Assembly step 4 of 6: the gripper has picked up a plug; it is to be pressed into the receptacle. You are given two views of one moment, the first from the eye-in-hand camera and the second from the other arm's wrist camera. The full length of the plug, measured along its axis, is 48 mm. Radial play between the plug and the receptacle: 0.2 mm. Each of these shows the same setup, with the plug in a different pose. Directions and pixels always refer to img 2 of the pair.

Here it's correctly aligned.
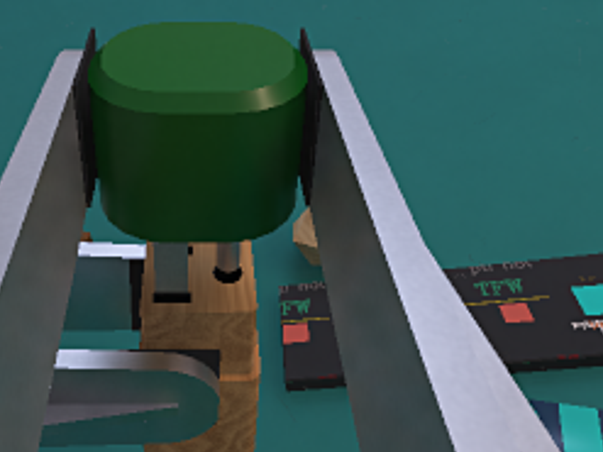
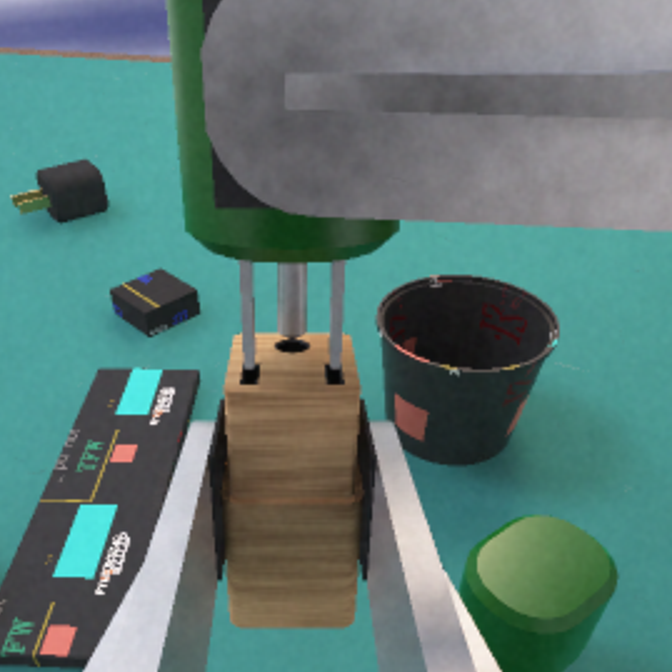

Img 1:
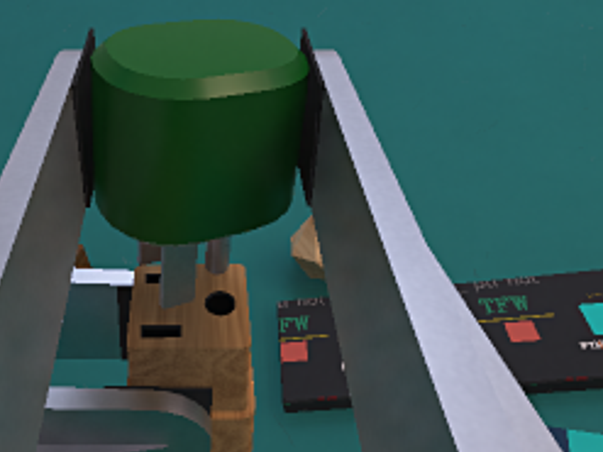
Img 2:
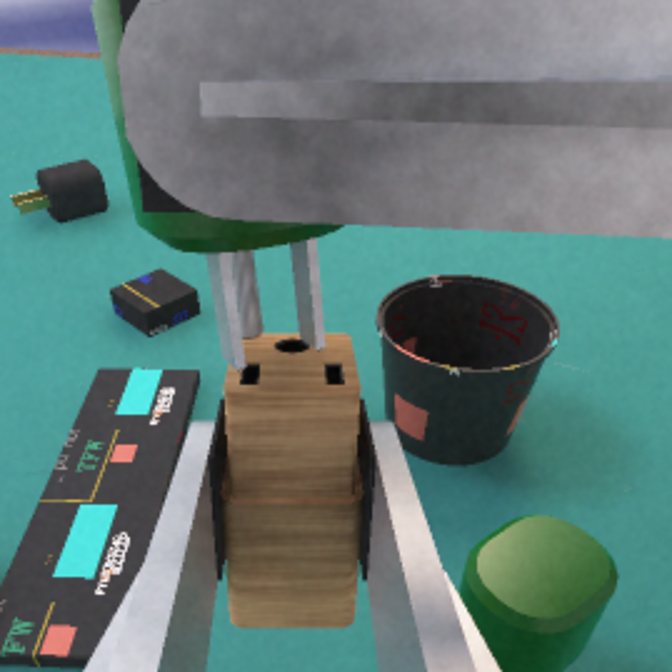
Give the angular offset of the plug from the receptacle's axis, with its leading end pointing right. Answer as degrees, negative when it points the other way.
6
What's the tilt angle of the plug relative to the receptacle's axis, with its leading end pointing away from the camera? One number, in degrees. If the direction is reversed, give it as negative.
-3
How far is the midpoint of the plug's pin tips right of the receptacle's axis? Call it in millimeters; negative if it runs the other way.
-4.7
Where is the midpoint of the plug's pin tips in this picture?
[262, 345]
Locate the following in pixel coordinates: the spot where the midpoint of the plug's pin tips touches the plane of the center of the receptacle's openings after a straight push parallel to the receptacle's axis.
[262, 360]
